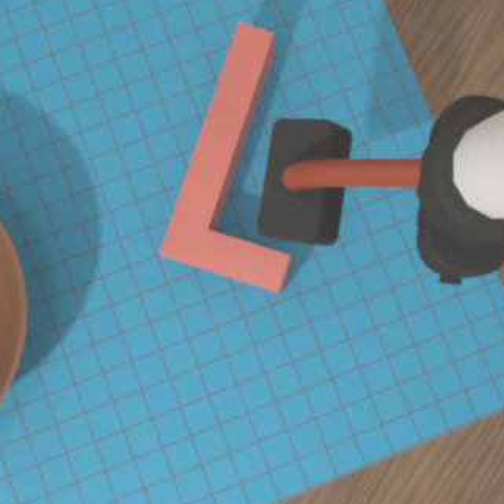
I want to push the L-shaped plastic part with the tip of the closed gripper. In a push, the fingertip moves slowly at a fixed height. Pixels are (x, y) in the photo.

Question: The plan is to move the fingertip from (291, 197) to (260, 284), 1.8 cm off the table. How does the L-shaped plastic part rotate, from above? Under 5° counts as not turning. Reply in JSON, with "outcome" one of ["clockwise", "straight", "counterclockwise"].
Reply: {"outcome": "clockwise"}
